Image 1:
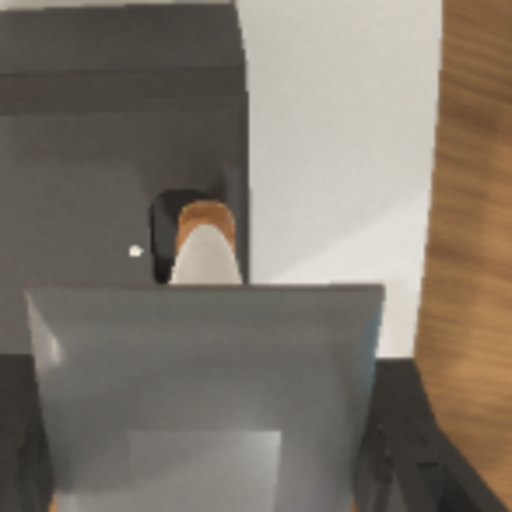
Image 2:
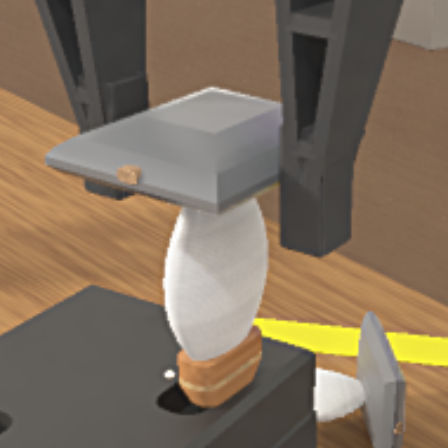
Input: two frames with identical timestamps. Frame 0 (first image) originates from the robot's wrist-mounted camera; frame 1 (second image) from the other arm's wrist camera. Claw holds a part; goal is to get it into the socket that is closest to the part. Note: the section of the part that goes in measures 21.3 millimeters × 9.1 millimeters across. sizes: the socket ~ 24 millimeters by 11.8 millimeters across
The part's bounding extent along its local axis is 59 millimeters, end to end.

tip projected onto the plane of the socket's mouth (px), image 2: [222, 388]
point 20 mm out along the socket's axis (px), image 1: [180, 313]
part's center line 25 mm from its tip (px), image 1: [205, 325]
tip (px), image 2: [222, 388]
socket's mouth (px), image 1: [184, 249]
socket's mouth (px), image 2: [203, 386]
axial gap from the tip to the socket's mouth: 0.2 mm
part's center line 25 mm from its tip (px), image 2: [218, 281]
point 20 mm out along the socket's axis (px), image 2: [199, 302]
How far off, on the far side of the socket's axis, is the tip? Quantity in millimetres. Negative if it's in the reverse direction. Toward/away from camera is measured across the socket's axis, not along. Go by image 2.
-1.2
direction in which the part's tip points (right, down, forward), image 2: [-0.07, 0.84, 0.54]
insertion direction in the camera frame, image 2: [-0.06, 0.84, 0.54]
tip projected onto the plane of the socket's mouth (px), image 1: [206, 242]
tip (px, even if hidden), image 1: [206, 243]
